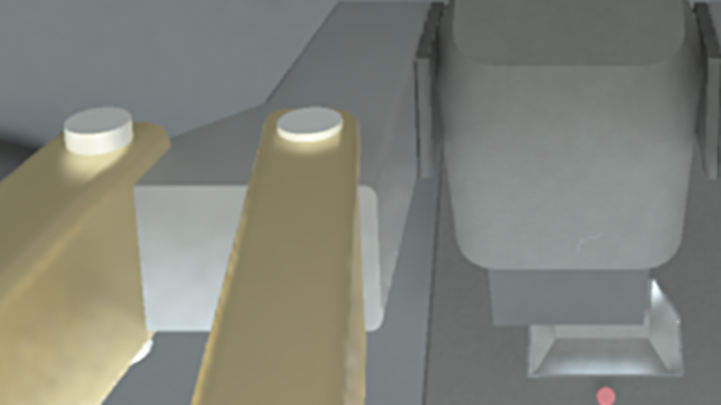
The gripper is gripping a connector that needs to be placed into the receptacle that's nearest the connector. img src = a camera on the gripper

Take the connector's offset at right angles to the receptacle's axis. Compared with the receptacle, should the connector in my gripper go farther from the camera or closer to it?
It should go closer to the camera.

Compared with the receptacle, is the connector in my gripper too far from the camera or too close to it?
It's too far from the camera.

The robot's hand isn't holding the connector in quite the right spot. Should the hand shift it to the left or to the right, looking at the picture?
It should shift it to the right.

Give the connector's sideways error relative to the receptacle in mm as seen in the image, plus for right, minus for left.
-4.3 mm

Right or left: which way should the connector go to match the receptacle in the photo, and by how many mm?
Right, 4.3 mm
